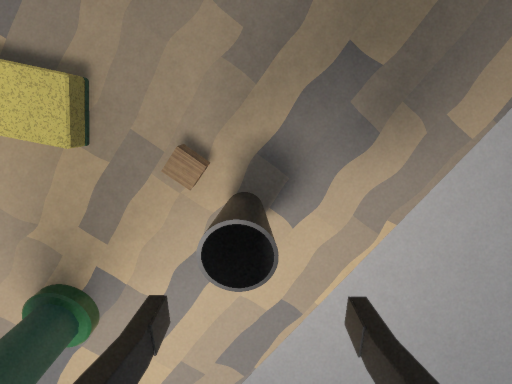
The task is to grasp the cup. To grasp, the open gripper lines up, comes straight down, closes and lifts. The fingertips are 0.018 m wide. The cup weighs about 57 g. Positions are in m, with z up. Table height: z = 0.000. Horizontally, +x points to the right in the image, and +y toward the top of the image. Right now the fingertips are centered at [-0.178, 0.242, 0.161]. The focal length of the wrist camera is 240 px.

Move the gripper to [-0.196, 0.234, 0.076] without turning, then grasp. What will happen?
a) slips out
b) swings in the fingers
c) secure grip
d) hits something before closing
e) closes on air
c

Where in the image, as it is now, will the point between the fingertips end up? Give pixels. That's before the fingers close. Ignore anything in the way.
[237, 243]

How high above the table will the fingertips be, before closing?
0.076 m

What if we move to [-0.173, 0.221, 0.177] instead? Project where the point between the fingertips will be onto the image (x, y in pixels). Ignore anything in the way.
[265, 366]

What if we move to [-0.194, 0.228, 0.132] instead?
[232, 293]
